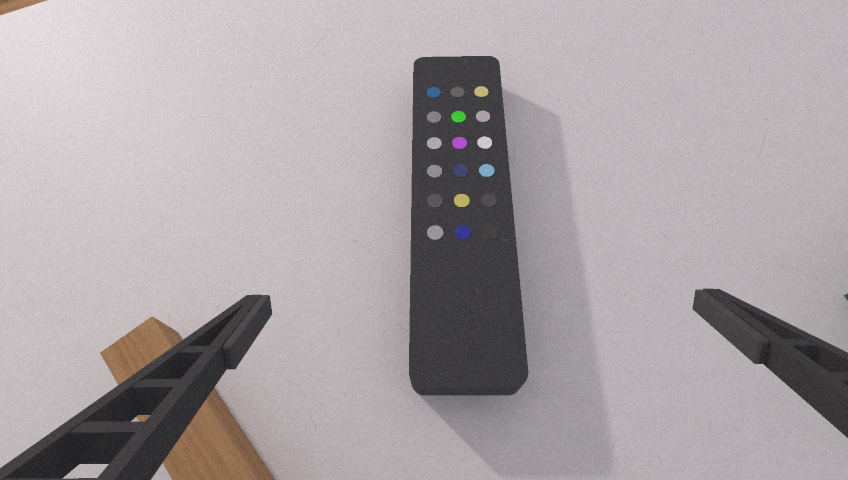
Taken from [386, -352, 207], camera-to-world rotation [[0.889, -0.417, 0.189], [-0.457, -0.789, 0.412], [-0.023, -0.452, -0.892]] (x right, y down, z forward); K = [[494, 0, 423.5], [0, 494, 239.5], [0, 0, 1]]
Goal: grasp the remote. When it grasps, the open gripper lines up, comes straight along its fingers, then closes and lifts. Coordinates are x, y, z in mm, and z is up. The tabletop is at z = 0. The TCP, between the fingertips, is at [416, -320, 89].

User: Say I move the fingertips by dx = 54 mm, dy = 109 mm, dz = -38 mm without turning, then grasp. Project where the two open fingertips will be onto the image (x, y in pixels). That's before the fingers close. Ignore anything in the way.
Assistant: [332, 67] and [577, 61]

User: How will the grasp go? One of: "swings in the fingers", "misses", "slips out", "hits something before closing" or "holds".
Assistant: misses

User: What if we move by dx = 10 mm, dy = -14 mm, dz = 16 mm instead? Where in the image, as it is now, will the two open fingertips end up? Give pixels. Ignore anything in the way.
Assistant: [315, 312] and [807, 306]

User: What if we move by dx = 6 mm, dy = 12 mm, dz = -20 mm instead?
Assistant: [297, 283] and [649, 278]

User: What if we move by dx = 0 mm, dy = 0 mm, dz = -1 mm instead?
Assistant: [273, 306] and [690, 300]

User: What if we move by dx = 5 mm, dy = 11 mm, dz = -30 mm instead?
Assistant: [301, 299] and [636, 294]

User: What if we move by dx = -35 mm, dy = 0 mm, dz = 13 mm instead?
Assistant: [99, 356] and [590, 350]

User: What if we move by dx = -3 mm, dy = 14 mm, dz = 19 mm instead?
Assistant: [212, 232] and [678, 225]

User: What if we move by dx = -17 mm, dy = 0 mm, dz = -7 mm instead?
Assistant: [215, 342] and [627, 337]

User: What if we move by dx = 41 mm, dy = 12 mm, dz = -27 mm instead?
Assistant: [403, 246] and [730, 241]
